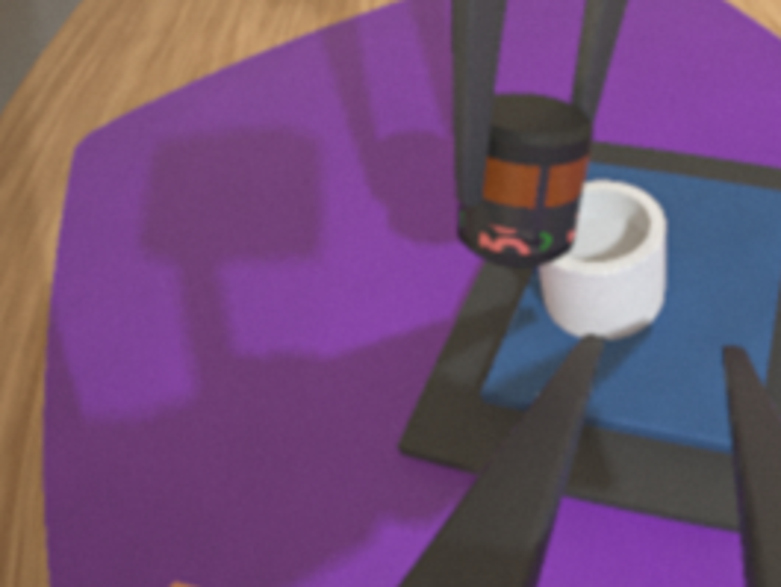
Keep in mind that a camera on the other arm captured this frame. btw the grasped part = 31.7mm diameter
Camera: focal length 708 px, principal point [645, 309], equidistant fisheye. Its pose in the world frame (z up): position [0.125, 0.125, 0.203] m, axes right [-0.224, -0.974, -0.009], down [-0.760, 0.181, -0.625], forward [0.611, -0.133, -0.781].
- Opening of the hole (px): [598, 224]
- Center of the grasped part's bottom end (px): [515, 239]
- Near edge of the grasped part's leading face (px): [519, 267]
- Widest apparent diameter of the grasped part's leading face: 103 px
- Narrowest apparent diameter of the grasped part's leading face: 53 px
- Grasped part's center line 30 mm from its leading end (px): [527, 134]
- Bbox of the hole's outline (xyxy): [546, 189, 650, 262]
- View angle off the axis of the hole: 46 deg
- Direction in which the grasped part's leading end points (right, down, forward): [-0.19, 0.80, 0.57]
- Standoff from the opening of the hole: 0.0244 m
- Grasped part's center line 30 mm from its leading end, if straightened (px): [497, 150]
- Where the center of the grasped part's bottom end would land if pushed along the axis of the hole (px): [527, 297]
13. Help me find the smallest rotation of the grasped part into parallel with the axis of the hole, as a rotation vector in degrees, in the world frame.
[-15, -13, 0]
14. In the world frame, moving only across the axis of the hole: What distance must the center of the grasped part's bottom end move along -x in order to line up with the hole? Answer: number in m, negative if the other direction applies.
-0.0250
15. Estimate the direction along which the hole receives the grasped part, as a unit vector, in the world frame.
[0.00, 0.00, -1.00]
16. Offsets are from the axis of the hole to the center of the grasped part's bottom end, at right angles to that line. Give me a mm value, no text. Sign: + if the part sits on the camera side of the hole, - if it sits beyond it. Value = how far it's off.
26.2
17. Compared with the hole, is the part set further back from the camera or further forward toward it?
Further forward
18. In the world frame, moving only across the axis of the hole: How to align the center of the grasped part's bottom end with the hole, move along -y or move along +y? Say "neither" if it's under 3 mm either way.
-y
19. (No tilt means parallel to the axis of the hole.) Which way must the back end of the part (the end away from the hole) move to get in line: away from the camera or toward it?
Toward it
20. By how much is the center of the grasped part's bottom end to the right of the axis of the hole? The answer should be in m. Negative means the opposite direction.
-0.0245
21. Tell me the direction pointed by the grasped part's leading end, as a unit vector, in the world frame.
[-0.22, 0.26, -0.94]
